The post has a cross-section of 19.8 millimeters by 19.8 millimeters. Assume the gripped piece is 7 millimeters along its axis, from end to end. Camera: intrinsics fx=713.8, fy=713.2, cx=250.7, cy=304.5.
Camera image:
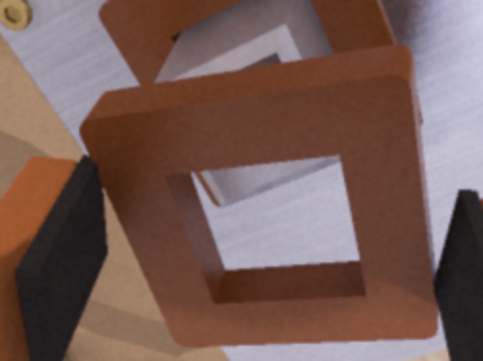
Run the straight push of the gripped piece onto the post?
No. Tilt the gripped piece's tail end 4 degrees right and 5 degrees towards the camera, pivoting on its leading end. Turn it 14 degrees counterclockwise, as seen from its tail end. Shift the gripped piece 5.7 mm left and 6.8 mm towards the camera. Then guide it straight on.
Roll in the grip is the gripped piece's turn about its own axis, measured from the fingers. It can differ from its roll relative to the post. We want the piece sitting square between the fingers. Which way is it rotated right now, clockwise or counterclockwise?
Right now it's rotated counterclockwise, by 18°.
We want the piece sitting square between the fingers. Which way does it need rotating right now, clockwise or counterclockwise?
It needs rotating clockwise, by 18°.
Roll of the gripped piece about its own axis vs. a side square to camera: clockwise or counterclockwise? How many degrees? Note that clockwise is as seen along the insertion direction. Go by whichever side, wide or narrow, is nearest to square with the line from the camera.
counterclockwise, 26 degrees
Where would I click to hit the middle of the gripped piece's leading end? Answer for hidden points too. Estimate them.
(279, 203)
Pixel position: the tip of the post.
(249, 131)
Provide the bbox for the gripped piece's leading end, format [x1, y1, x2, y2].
[95, 40, 439, 314]
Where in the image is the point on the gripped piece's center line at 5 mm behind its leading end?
(272, 226)
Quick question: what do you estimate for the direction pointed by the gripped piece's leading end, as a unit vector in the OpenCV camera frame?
[0.19, -0.69, 0.70]
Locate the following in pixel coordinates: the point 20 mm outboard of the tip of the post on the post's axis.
(229, 212)
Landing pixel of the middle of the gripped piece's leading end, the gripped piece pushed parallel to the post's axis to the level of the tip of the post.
(282, 184)
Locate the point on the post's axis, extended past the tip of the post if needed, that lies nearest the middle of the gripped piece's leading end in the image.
(244, 149)
